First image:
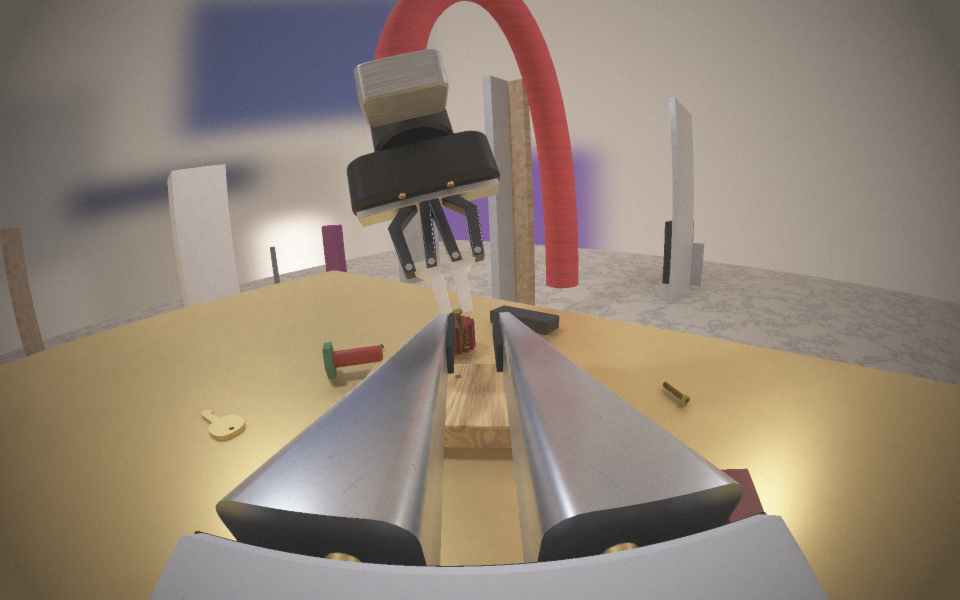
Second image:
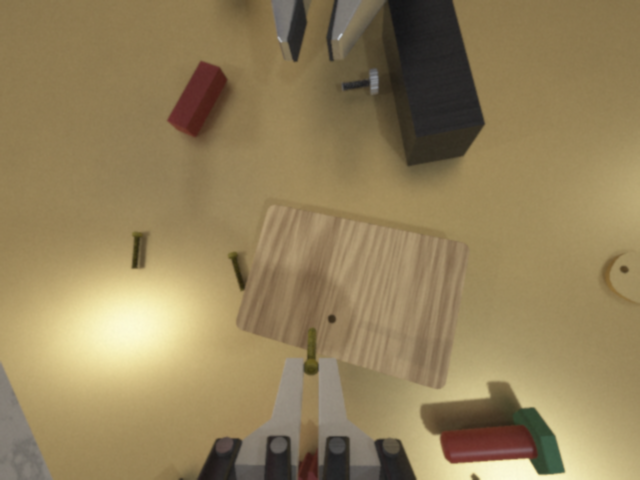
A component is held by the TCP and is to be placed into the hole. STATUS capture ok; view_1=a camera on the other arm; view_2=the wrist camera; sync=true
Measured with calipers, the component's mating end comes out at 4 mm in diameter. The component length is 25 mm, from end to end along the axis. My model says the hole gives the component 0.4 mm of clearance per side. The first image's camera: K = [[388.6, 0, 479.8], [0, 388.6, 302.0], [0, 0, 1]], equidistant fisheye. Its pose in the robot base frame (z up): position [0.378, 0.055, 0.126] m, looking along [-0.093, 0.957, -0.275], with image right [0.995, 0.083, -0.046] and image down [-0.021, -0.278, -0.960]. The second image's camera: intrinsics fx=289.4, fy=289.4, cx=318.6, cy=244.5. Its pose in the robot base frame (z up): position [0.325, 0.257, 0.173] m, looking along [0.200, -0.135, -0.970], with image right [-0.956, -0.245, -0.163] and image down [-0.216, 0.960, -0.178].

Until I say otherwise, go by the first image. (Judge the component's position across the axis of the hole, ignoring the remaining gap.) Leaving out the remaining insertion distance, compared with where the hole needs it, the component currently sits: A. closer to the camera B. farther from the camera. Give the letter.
B

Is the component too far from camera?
Yes

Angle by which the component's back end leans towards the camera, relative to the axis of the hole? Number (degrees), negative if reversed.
-30

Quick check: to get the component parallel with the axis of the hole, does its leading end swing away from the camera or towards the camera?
Away

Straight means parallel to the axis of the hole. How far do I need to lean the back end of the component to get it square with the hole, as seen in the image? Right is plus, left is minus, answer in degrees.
11°

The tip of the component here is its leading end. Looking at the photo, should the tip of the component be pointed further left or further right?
It should be pointed further left.
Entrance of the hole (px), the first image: (457, 376)
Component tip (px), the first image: (466, 347)
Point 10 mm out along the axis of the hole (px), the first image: (456, 362)
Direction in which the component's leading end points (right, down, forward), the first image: [0.26, 0.94, -0.23]
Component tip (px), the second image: (312, 330)
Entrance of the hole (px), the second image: (331, 318)
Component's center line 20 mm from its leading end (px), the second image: (311, 361)
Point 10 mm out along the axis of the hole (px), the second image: (329, 320)
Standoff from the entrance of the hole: 17.4 mm
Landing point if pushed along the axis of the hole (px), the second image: (318, 327)
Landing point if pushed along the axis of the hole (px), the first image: (468, 372)

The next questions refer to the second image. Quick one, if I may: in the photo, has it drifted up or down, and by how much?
Down, 4.3 mm

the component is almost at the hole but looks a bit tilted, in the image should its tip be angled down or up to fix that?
its tip should be angled down.

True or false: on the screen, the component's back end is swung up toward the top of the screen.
False
